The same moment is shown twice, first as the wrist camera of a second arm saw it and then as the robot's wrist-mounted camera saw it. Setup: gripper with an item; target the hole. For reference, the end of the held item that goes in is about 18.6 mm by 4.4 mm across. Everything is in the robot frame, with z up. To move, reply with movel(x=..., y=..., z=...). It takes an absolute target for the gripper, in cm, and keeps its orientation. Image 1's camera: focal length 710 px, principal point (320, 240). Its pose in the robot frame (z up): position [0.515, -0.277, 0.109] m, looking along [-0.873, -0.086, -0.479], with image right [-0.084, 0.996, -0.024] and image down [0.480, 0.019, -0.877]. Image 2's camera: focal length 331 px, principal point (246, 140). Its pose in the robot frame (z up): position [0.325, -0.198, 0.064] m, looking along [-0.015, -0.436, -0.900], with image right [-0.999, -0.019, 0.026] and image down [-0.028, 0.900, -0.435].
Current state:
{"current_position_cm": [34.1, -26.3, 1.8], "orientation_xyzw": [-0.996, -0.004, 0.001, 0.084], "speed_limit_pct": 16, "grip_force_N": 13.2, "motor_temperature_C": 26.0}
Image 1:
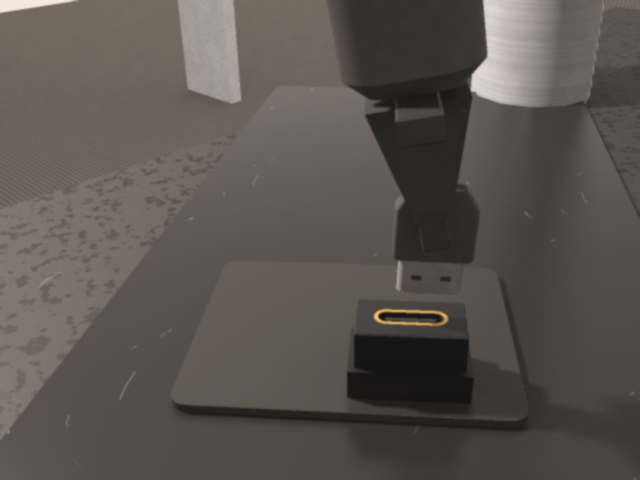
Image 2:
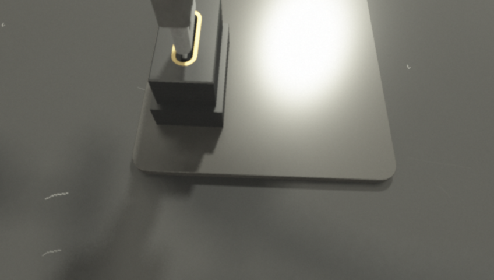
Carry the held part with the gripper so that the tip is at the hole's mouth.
movel(x=34.2, y=-26.8, z=0.9)
